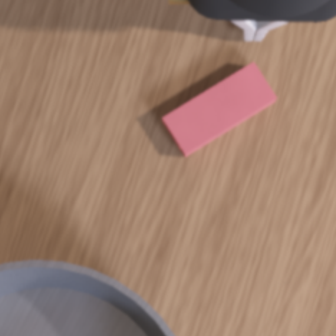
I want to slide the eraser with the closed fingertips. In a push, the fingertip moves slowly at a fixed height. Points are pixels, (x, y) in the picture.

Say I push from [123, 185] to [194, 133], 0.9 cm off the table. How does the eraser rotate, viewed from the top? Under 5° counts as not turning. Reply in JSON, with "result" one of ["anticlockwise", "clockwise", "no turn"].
{"result": "no turn"}
